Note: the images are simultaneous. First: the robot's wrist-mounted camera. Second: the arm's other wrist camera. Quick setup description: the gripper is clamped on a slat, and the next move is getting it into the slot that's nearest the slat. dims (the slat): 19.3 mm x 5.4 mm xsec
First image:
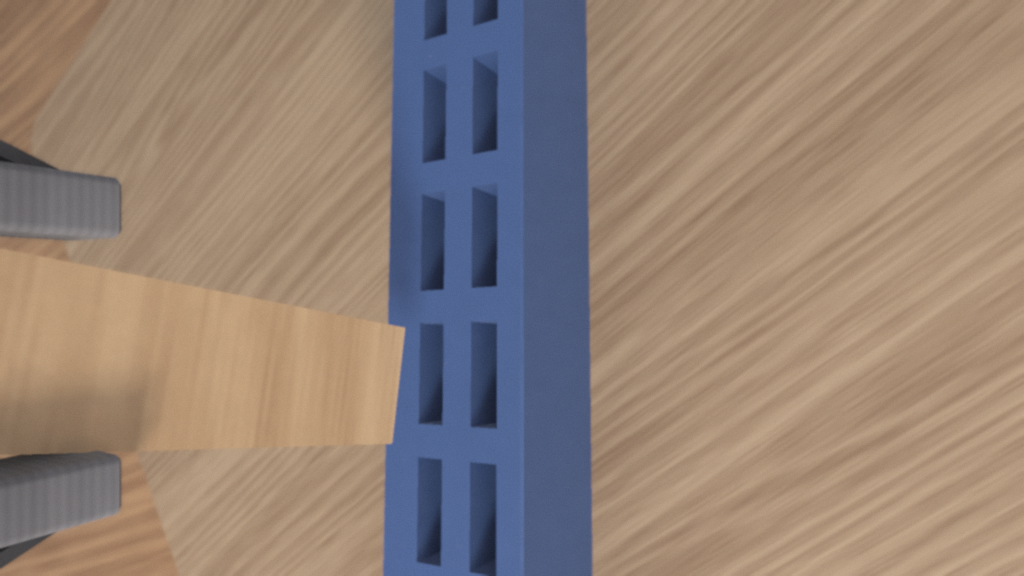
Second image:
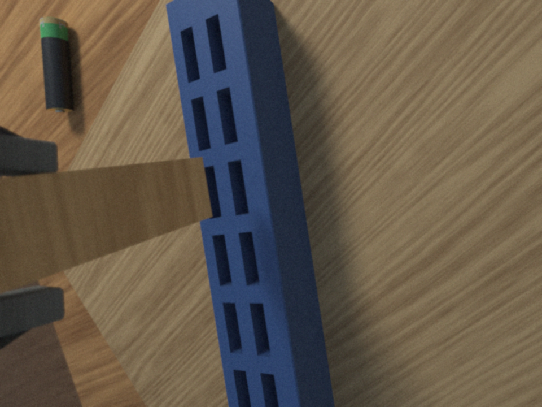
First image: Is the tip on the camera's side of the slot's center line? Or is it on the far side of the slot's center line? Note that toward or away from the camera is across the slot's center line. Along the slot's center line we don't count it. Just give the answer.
Camera's side
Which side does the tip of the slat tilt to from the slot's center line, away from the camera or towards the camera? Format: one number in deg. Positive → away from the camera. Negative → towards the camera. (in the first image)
0
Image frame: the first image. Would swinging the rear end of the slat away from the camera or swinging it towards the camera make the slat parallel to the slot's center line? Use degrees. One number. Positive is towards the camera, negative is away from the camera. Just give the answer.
0
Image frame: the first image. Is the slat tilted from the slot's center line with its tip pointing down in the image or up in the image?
Down
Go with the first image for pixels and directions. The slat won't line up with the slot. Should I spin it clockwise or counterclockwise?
Spin it 3° counterclockwise.
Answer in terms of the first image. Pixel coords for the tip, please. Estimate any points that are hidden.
(387, 383)
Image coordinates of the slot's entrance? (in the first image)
(431, 373)
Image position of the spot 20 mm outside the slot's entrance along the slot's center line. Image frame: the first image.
(359, 375)
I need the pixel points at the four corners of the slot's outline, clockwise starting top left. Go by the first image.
(420, 323), (443, 322), (442, 425), (418, 423)
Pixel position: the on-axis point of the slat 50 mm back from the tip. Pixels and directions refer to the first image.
(77, 358)
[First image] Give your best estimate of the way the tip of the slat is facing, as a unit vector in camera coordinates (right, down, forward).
[0.51, 0.18, 0.84]
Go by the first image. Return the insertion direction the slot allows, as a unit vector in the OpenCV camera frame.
[0.50, 0.09, 0.86]
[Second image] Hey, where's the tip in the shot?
(201, 187)
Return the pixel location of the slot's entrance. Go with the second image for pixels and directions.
(238, 187)
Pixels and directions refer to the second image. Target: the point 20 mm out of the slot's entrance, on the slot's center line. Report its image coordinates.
(203, 191)
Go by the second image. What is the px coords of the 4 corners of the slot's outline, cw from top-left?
(227, 162), (240, 159), (249, 213), (235, 215)
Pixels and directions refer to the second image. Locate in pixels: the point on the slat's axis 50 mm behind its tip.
(47, 223)
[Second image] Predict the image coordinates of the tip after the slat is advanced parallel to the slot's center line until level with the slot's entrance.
(230, 185)
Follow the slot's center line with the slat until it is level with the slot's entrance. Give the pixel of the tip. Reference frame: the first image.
(444, 380)
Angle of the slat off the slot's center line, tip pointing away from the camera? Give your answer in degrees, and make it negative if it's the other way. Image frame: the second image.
+1
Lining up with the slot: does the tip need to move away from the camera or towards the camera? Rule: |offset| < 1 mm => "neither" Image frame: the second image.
Towards
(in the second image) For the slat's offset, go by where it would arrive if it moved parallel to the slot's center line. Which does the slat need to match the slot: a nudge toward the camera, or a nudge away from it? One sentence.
It needs a nudge toward the camera.
